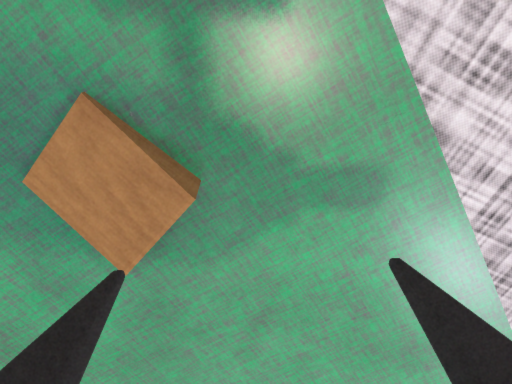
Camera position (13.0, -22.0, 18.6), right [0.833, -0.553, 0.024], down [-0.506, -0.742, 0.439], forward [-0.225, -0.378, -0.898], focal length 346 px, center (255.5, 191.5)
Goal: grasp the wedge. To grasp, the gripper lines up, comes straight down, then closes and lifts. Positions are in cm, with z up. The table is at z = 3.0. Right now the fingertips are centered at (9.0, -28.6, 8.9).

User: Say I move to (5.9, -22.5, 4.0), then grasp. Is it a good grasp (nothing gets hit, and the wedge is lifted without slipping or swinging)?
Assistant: No.
